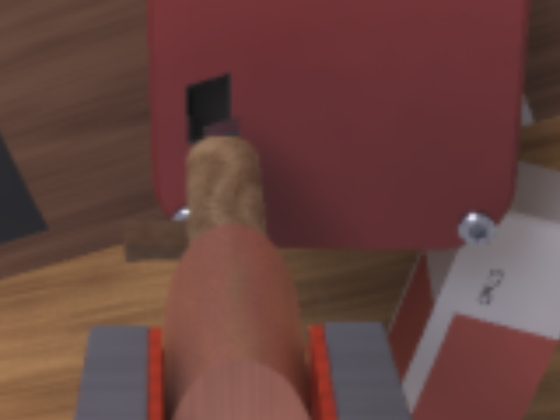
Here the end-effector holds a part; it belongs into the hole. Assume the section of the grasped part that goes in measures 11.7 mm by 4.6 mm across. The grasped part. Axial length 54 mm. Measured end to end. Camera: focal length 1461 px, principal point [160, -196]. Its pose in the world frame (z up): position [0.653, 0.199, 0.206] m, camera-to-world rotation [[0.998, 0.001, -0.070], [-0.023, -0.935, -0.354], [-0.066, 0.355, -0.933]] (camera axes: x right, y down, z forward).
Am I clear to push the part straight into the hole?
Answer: No. Tilt the part's back end 4° left, pivoting on its tip. Shift the part 2 mm left and 2 mm farther from the camera. Then slide it straight in.

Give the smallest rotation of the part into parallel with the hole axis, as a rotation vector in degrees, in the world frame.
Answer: [1, -4, 0]

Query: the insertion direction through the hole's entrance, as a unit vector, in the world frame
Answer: [0.00, 0.00, -1.00]

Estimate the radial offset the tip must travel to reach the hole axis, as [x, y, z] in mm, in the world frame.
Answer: [-2.2, -1.9, 0.0]

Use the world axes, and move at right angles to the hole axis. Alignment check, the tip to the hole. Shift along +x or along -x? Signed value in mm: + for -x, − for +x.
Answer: +2
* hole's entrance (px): [208, 115]
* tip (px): [221, 152]
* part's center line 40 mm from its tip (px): [234, 365]
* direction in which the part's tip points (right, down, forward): [0.00, -0.35, 0.94]
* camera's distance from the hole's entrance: 21.0 cm
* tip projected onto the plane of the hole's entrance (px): [223, 104]
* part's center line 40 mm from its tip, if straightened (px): [211, 368]
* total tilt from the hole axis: 4°
